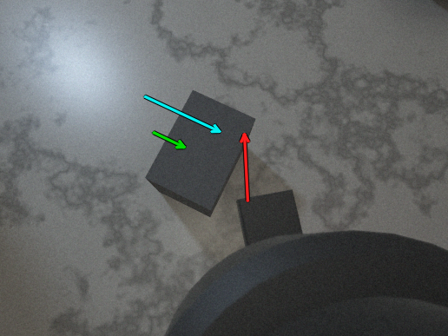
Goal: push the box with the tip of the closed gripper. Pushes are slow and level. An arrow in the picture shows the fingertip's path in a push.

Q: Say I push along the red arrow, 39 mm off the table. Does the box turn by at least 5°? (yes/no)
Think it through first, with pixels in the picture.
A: The push goes from (247, 200) to (244, 134).
In the picture, it goes mostly up.
The center of mass is at (202, 159).
The push's line passes right of the center of mass.
Pushing up, right of the center of mass, turns it counterclockwise.
Answer: yes
